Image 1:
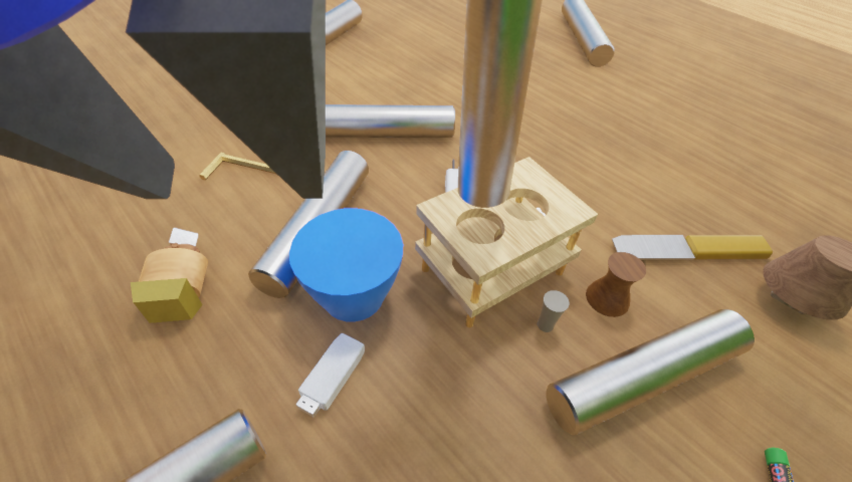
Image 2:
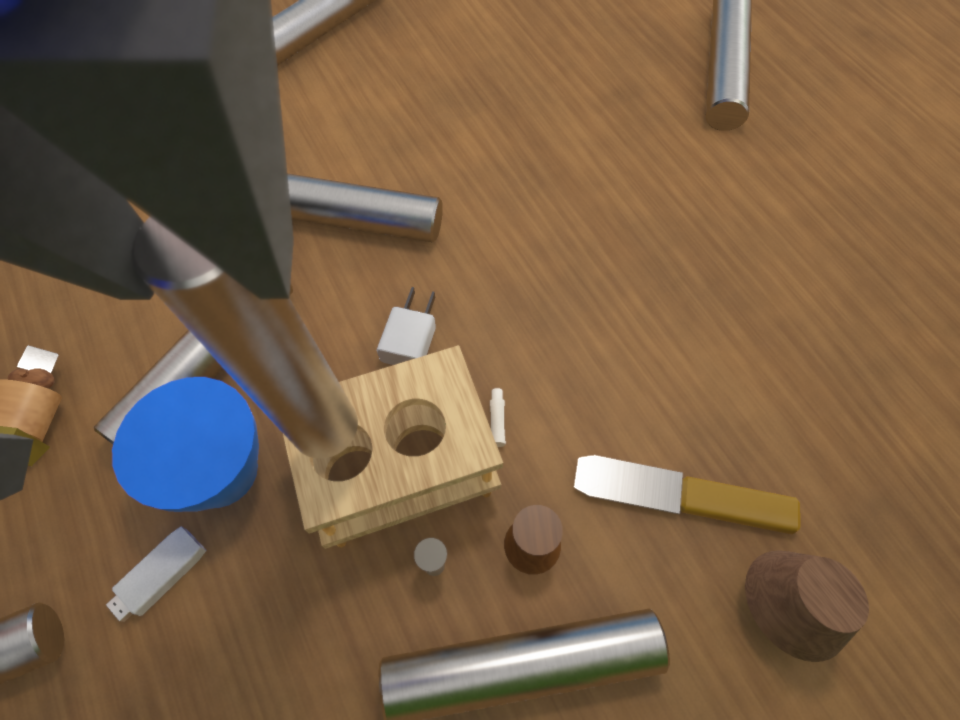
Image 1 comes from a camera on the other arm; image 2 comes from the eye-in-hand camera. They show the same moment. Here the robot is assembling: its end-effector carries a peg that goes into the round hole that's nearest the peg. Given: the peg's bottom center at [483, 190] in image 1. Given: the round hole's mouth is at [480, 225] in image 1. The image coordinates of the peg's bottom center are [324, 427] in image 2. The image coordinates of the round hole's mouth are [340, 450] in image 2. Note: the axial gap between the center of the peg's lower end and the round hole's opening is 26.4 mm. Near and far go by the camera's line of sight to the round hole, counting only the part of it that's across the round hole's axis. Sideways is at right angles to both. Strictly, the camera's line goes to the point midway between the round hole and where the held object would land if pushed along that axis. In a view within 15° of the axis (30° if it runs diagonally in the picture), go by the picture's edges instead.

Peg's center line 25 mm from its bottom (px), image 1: [487, 154]
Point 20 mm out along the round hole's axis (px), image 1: [485, 200]
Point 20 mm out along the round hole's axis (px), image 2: [331, 435]
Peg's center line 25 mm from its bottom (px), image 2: [307, 403]
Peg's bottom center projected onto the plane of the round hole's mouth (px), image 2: [337, 448]
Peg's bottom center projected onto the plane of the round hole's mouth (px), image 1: [477, 224]

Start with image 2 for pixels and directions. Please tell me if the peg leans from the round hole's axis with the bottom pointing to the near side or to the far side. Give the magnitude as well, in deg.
2° to the near side

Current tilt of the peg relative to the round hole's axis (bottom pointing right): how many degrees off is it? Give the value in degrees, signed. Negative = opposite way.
3

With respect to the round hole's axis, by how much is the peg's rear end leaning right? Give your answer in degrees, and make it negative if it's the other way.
-3

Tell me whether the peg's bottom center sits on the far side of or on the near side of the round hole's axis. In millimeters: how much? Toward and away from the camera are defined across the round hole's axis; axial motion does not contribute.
1.8 mm to the far side

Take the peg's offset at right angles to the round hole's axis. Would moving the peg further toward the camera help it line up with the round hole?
Yes

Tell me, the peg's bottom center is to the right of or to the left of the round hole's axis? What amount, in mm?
0.7 mm left

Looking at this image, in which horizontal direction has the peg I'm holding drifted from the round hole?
To the left.
